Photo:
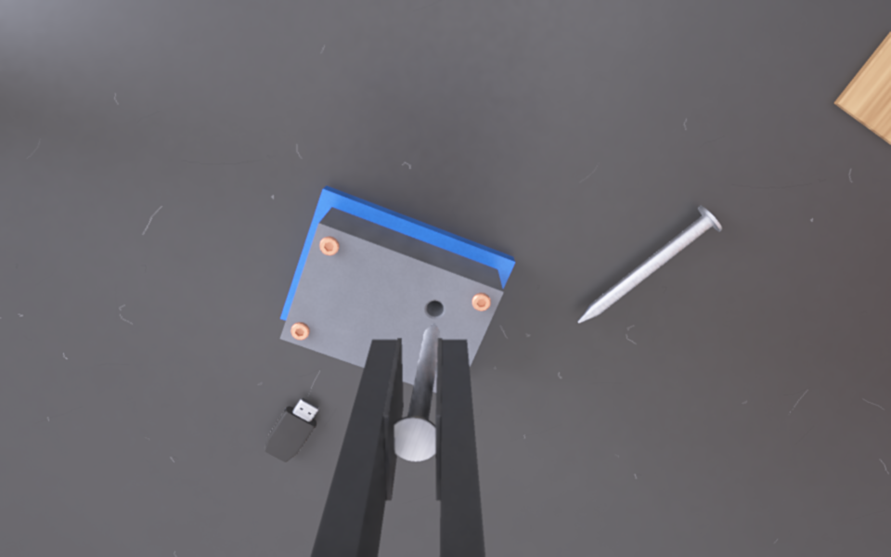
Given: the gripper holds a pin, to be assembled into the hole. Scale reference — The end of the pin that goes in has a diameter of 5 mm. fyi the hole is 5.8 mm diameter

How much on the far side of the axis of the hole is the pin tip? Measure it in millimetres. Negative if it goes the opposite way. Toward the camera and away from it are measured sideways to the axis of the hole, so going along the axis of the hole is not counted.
0.1
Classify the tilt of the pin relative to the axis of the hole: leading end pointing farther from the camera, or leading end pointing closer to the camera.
Closer
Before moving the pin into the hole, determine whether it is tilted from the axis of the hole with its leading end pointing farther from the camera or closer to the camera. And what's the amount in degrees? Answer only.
Closer, 2°
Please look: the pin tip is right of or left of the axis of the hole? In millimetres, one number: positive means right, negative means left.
0.0
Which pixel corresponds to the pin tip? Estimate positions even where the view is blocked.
(434, 323)
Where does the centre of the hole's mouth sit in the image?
(434, 309)
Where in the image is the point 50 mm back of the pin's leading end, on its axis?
(418, 417)
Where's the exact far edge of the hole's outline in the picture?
(434, 317)
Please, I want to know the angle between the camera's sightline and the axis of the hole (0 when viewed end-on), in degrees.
22°
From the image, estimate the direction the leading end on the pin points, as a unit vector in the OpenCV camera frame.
[0.06, -0.36, 0.93]
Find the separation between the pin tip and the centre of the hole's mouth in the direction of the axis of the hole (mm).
11.5 mm
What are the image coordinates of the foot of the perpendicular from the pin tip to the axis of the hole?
(434, 323)
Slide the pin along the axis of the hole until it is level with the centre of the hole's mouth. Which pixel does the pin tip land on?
(435, 309)
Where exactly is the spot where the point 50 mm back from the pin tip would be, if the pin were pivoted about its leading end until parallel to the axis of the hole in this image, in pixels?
(430, 411)
